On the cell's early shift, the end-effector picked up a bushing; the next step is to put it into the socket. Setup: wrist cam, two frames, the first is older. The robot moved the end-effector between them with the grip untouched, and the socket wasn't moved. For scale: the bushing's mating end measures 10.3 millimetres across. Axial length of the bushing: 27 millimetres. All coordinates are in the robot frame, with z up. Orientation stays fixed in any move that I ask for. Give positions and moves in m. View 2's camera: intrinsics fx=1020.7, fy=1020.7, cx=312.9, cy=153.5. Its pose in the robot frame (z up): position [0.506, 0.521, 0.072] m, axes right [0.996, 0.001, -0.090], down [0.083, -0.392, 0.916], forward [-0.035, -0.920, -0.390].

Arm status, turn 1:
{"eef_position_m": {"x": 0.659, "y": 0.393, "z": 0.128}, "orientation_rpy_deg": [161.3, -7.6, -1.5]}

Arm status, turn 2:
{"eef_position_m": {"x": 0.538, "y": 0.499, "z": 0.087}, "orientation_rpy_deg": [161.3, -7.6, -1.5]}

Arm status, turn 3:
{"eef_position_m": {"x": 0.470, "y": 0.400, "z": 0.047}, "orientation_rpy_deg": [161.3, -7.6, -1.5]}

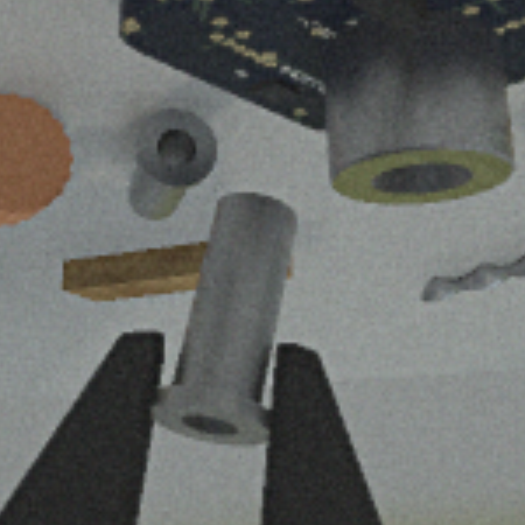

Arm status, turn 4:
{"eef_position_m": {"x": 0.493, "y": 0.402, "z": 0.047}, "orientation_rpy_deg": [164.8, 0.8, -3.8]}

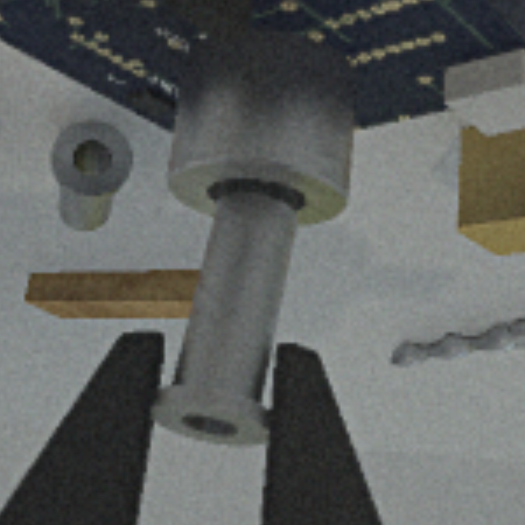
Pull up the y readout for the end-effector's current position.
0.402 m
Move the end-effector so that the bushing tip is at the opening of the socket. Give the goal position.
{"x": 0.493, "y": 0.405, "z": 0.046}
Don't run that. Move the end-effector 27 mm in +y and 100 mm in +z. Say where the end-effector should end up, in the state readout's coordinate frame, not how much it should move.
{"x": 0.493, "y": 0.429, "z": 0.147}
